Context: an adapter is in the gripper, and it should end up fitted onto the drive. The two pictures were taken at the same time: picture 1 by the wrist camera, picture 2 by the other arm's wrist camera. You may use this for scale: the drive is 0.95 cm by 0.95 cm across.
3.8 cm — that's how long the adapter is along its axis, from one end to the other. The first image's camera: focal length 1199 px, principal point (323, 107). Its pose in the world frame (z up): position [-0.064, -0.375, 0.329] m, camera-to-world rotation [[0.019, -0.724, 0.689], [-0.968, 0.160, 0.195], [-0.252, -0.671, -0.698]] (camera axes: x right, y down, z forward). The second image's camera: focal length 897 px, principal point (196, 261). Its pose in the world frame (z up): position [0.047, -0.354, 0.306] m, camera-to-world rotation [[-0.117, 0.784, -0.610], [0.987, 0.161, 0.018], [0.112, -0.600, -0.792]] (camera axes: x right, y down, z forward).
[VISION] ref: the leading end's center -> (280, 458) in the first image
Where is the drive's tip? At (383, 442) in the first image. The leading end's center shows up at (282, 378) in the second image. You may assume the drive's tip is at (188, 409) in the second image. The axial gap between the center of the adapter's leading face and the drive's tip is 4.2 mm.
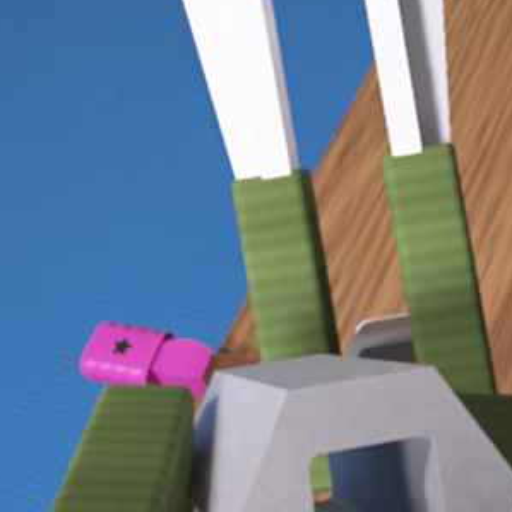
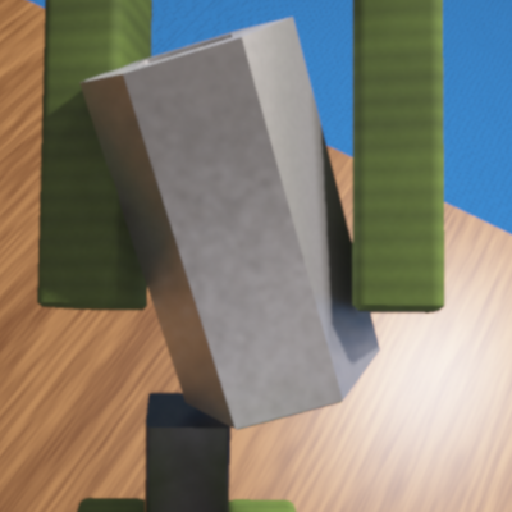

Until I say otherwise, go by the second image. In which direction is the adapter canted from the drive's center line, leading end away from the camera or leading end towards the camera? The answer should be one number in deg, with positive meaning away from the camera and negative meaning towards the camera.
1
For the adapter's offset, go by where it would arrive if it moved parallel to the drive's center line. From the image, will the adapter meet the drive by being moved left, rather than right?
Yes
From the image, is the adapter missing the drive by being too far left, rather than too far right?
No
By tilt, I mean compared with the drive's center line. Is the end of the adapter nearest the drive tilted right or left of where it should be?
right
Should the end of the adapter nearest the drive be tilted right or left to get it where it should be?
left
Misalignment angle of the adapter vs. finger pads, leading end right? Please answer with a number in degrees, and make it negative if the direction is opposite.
13
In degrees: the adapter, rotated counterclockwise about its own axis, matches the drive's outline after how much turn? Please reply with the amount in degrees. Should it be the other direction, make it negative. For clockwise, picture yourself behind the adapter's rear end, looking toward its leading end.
1
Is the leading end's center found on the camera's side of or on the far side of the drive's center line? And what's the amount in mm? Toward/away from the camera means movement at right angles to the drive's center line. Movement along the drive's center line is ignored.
0 mm
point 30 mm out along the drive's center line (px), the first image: (376, 501)
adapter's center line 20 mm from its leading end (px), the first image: (325, 482)
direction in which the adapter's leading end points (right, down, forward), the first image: [-0.23, 0.17, 0.96]
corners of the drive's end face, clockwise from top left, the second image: (148, 392), (228, 393), (231, 428), (144, 427)
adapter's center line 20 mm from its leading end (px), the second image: (233, 212)
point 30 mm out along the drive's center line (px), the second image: (191, 148)
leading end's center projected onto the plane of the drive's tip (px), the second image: (281, 413)
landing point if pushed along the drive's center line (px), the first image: (285, 451)
